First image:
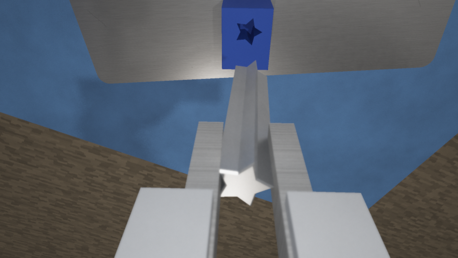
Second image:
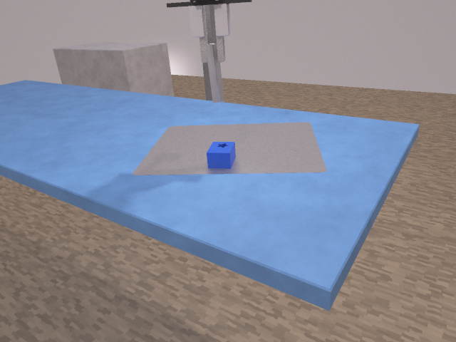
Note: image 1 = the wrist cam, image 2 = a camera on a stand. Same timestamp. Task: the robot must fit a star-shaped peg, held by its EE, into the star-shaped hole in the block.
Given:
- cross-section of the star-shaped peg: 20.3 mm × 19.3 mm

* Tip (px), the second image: [218, 101]
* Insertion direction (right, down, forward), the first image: [0.03, -0.59, 0.81]
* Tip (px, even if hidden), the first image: [249, 75]
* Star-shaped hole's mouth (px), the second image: [222, 145]
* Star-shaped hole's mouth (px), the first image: [248, 32]

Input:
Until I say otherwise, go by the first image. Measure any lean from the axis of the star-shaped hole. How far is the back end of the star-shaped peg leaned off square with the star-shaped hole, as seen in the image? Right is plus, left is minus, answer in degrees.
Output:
-3°
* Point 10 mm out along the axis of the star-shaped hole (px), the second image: [222, 140]
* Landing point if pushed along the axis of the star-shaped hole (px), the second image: [221, 145]
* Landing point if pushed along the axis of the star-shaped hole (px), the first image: [246, 32]
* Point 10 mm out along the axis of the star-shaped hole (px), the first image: [248, 35]

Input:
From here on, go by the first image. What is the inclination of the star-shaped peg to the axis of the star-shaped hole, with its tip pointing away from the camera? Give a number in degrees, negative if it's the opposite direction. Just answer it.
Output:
3

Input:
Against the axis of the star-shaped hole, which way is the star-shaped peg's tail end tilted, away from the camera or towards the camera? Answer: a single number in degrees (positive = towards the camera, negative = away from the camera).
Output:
3
